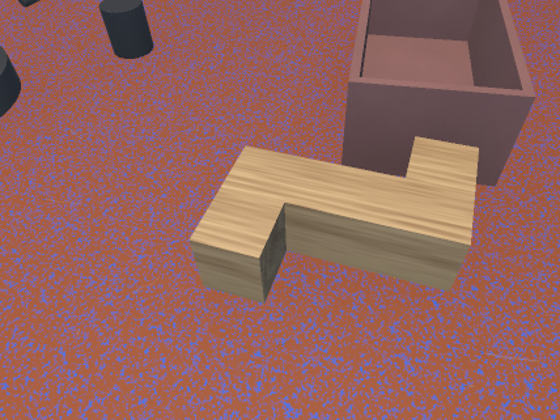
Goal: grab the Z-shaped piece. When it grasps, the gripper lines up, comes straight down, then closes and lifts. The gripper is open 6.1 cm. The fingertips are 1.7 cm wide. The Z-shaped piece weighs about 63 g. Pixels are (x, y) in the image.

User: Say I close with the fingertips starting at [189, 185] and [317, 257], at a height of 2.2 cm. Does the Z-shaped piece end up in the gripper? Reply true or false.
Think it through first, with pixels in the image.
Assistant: Way in: clear.
The fingers overlap it by 0.7 cm from their tips.
Width at the pads: 3.1 cm
Once gripped, the pads press on it head-on.
Weight: about 63 g
Center of mass: [343, 215], 3.7 cm horizontally from the middle of where it's gripped
The pads can hold that.
Answer: true
